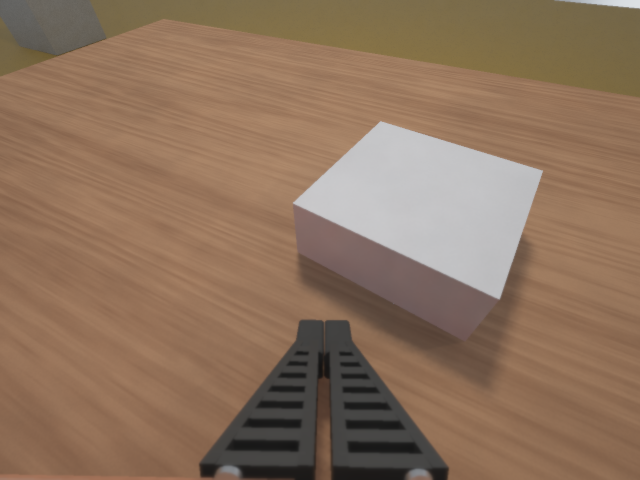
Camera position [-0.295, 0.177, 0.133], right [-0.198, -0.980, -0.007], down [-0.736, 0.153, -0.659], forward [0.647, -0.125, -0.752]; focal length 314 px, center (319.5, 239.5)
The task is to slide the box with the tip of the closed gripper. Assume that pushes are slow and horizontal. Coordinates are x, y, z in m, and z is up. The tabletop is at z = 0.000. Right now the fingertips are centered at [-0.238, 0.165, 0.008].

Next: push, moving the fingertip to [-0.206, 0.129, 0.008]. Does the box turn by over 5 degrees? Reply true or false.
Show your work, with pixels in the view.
The push goes from [324, 331] to [381, 260].
In the view, it goes mostly up.
The center of mass is at [415, 212]. Projected to the push's height, it's at [411, 225].
The push's line passes through the center of mass.
Pushing up, through the center of mass, slides it with almost no turn.
Answer: false

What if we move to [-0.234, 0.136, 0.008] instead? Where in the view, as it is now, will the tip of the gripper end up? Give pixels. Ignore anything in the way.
[385, 311]

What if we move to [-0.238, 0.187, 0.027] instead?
[265, 320]

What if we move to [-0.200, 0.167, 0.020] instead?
[302, 248]
